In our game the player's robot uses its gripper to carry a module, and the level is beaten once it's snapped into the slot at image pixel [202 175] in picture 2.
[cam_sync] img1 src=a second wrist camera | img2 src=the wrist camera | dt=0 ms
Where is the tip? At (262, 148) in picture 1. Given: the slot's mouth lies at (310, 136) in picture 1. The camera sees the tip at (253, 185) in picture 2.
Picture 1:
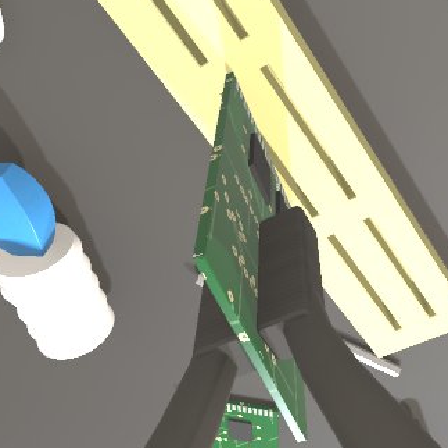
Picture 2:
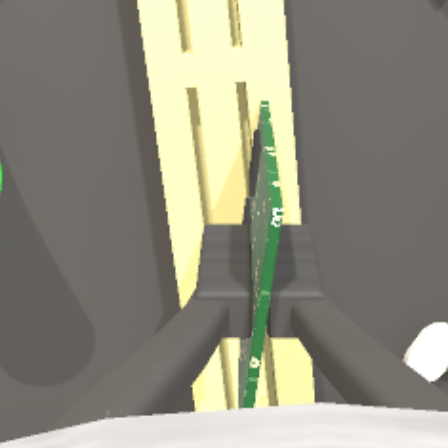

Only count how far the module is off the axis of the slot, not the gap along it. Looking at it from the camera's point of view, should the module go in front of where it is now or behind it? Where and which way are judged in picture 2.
front
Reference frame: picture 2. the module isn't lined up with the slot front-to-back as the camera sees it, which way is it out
back, away from the camera
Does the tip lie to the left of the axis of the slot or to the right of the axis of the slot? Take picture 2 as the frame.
right
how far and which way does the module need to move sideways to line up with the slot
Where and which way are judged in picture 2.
10.1 mm left
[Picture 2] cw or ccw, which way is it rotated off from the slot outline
cw
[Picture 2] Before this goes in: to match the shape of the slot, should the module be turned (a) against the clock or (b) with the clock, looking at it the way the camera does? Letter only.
a
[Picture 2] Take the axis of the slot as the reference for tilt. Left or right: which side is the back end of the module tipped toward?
Left
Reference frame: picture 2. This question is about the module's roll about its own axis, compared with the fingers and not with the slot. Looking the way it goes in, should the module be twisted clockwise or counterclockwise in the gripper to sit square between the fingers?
It should be twisted counterclockwise in the gripper.
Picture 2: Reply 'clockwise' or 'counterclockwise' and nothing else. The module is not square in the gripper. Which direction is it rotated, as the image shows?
clockwise
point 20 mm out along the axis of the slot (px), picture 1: (309, 186)
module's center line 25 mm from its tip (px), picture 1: (260, 209)
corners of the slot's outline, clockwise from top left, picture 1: (259, 69), (267, 64), (356, 196), (348, 199)
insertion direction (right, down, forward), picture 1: [0.07, -0.60, 0.80]
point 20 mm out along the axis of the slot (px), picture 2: (205, 209)
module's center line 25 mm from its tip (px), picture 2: (255, 230)
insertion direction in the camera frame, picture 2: [-0.08, -0.35, 0.93]
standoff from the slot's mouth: 0.4 mm
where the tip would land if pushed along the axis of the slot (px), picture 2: (253, 184)
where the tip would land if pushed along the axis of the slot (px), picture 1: (262, 147)
